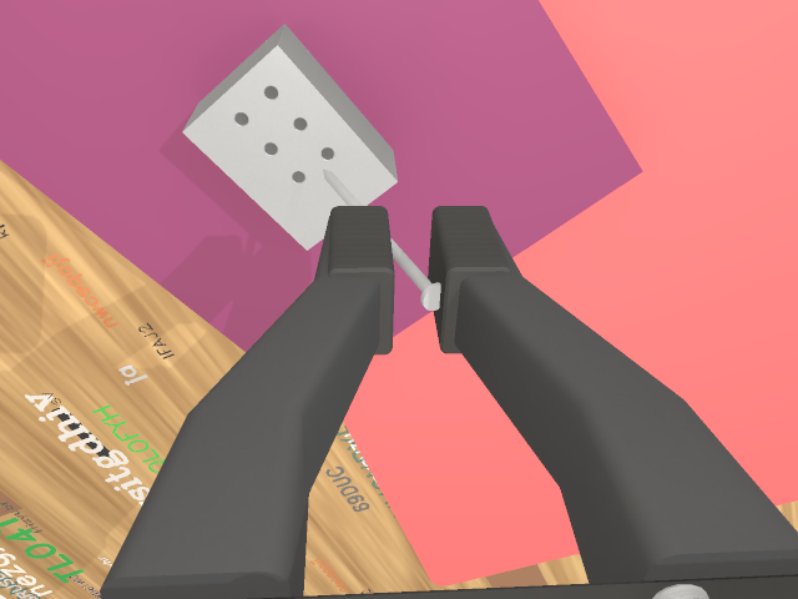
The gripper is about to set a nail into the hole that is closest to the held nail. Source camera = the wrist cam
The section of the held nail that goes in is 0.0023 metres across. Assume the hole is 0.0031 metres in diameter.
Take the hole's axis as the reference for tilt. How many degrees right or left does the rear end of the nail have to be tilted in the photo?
21.6° left.
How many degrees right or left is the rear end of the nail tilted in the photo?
21.6° right.
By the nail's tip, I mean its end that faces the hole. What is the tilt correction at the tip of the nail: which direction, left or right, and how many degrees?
Right, 21.6°
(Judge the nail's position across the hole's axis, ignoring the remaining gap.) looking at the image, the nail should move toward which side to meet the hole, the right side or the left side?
the right side
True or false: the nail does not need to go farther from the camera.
False
